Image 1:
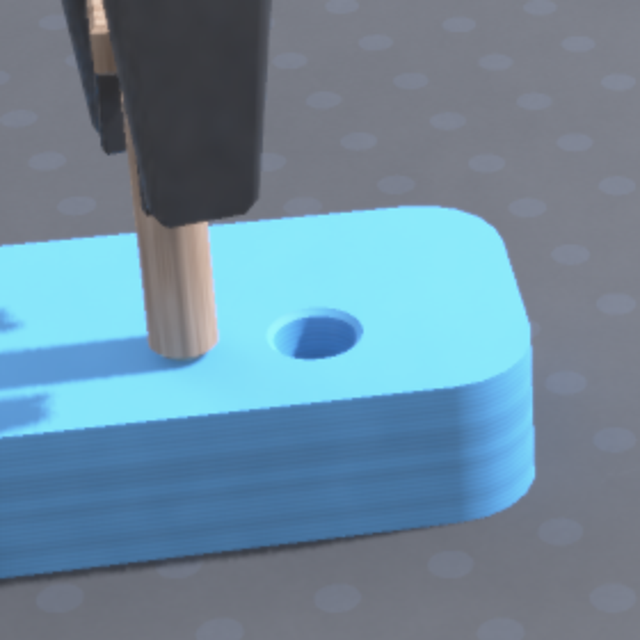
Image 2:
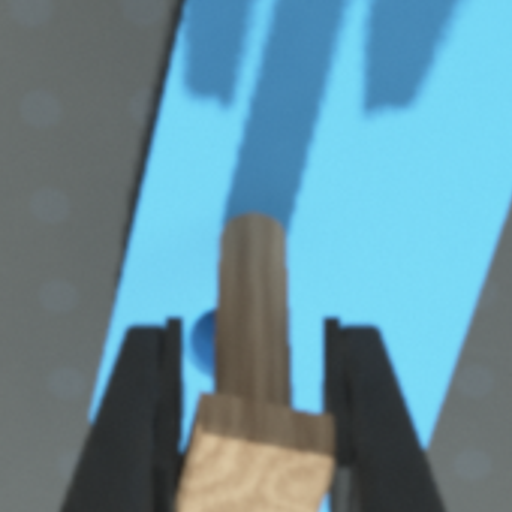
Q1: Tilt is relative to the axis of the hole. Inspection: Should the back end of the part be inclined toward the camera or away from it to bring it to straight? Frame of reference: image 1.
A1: The back end should be inclined 2° toward the camera.

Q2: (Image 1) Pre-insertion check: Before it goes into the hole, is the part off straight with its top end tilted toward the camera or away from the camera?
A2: Its top end is tilted 2° away from the camera.

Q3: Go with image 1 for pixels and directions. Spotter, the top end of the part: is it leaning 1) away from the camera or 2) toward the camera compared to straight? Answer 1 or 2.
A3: 1

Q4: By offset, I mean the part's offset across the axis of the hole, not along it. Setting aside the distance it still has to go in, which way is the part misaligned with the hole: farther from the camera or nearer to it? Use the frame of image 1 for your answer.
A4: Nearer

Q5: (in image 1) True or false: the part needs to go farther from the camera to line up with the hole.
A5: True

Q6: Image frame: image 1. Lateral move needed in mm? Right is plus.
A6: 12.4 mm
